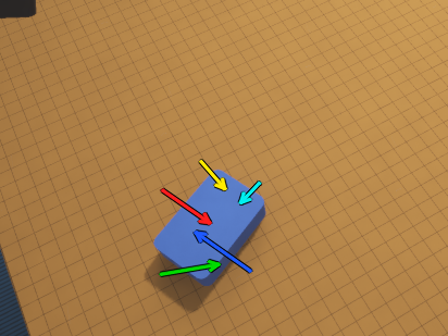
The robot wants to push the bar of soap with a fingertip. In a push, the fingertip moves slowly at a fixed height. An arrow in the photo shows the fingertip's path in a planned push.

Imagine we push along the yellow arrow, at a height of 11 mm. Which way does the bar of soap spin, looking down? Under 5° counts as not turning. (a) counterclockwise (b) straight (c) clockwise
c
